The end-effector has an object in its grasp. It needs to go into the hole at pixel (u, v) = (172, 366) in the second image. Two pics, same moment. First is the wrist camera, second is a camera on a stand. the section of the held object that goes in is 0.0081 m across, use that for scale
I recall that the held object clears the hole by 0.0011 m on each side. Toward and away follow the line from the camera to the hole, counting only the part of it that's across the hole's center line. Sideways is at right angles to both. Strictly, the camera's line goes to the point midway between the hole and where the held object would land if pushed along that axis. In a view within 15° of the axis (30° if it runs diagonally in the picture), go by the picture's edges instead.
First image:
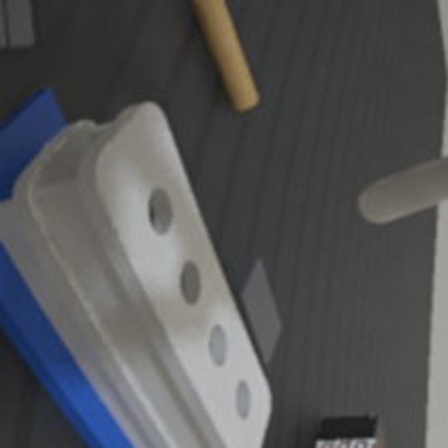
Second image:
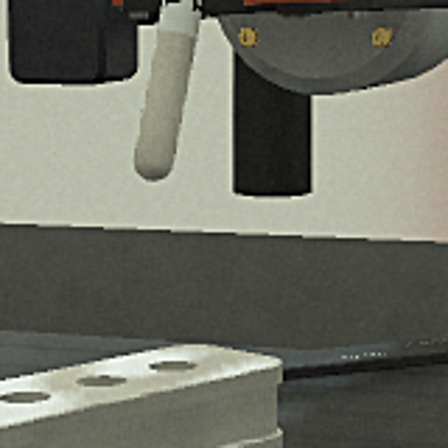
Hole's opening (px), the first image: (160, 211)
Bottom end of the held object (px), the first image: (363, 209)
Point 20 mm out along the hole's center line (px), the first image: (254, 194)
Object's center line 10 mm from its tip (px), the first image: (406, 192)
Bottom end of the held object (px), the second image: (150, 179)
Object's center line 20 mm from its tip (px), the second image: (167, 85)
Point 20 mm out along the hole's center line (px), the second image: (171, 269)
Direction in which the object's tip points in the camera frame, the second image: [-0.16, 0.96, -0.24]
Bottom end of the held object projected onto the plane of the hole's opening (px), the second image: (154, 374)
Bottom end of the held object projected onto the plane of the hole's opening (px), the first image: (178, 233)
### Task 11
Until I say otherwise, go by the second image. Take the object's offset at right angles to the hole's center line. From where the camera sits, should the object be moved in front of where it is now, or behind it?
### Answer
behind
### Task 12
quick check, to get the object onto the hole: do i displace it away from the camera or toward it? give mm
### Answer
away from the camera, 8 mm
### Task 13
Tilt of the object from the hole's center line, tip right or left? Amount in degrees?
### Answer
11.2° left
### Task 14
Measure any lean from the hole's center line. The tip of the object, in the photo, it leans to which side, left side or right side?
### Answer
left
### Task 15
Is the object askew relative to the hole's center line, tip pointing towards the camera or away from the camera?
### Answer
Towards
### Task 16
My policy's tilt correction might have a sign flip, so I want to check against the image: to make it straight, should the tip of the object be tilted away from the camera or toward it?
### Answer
The tip should be tilted away from the camera.
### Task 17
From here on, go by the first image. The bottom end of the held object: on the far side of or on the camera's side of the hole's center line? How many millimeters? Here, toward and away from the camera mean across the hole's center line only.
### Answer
7 mm to the far side
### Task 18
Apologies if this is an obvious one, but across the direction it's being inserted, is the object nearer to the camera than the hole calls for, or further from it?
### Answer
further
